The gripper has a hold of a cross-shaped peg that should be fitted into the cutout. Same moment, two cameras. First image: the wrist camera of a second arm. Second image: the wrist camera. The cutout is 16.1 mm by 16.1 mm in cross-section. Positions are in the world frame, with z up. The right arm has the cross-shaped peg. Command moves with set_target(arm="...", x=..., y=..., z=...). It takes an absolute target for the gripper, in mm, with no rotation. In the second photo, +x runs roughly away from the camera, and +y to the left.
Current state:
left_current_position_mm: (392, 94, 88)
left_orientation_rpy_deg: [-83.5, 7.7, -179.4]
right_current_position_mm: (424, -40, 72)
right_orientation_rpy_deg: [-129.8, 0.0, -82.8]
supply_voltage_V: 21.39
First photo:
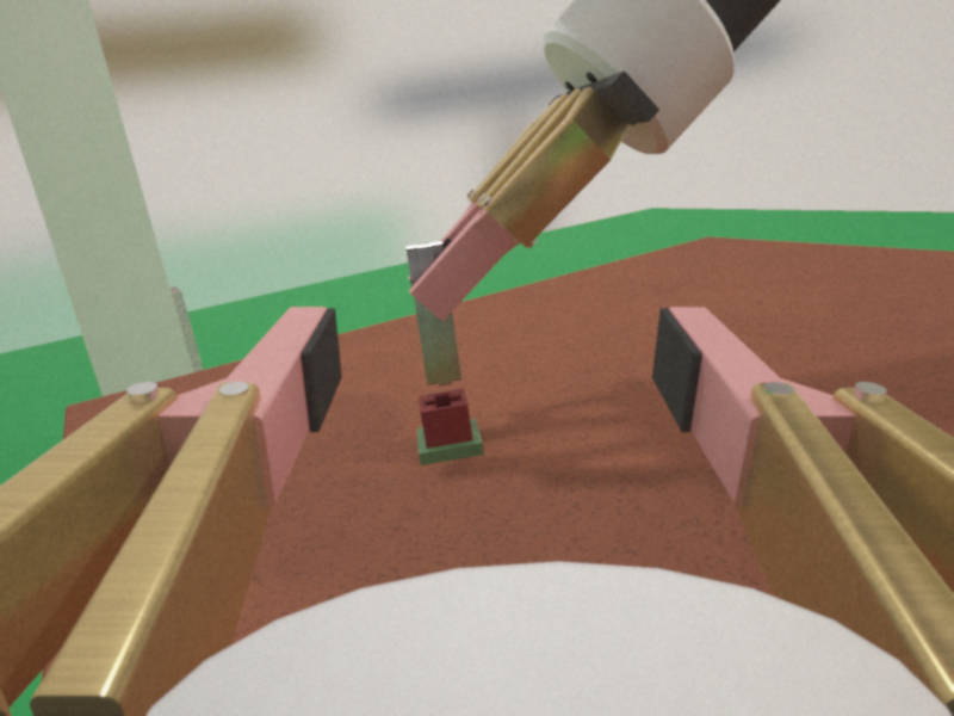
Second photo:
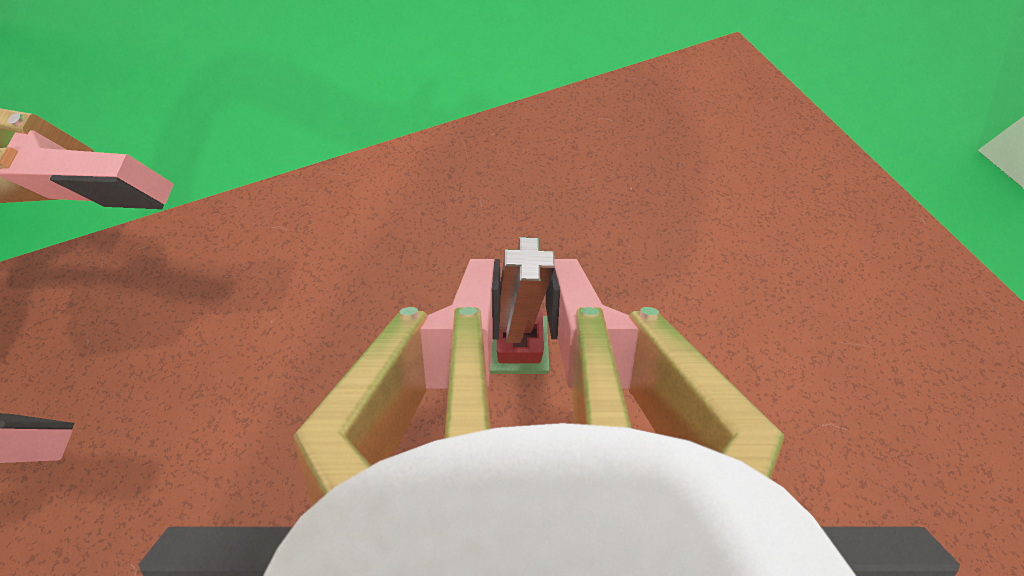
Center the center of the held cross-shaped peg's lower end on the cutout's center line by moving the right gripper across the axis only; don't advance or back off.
set_target(arm="right", x=427, y=-43, z=72)
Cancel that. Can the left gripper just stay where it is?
set_target(arm="left", x=392, y=94, z=88)
